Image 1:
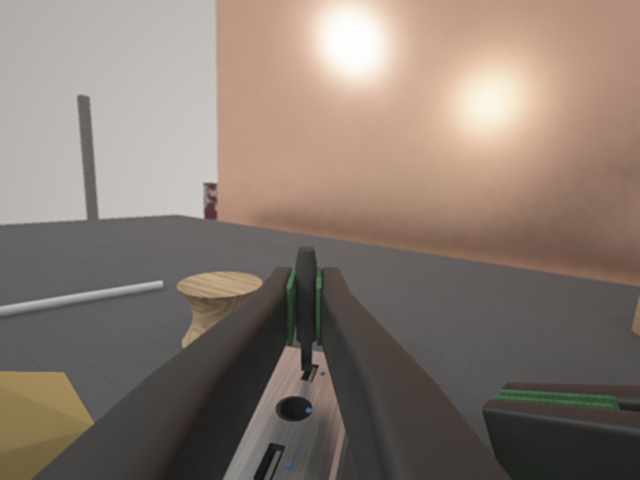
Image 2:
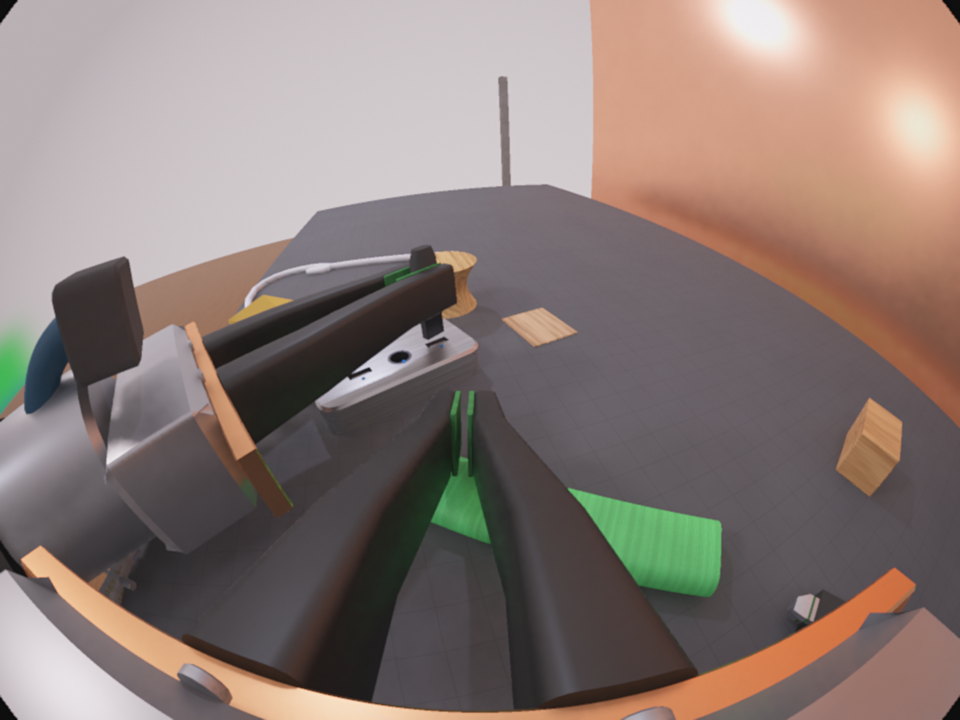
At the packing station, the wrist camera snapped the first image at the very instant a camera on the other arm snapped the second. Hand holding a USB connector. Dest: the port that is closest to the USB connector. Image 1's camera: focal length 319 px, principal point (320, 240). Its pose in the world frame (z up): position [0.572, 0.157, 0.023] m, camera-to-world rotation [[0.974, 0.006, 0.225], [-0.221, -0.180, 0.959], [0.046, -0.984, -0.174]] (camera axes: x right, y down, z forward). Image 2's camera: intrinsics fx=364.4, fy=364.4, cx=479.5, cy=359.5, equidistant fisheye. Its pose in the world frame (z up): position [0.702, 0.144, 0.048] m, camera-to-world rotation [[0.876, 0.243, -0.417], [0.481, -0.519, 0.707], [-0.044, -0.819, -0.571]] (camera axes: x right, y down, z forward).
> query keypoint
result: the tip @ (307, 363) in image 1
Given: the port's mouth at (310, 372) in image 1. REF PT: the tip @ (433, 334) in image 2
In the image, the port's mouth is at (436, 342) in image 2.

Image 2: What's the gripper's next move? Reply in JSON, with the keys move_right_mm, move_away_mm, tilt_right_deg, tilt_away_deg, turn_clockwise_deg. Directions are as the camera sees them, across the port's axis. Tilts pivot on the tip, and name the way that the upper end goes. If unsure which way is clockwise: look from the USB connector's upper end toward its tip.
{"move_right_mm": 1.1, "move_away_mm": -1.0, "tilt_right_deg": 1, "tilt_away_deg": -2, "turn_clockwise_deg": 13}
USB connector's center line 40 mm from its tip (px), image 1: (306, 268)
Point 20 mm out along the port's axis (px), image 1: (312, 327)
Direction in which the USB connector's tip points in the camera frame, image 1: [0.00, 0.99, 0.16]
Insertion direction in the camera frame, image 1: [-0.05, 0.98, 0.17]
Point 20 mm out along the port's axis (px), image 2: (432, 308)
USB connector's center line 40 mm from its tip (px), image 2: (423, 263)
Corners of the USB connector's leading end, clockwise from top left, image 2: (422, 338), (439, 329), (444, 331), (428, 340)
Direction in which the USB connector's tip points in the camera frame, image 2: [0.07, 0.84, 0.54]
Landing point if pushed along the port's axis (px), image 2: (434, 341)
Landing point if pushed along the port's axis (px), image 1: (306, 372)
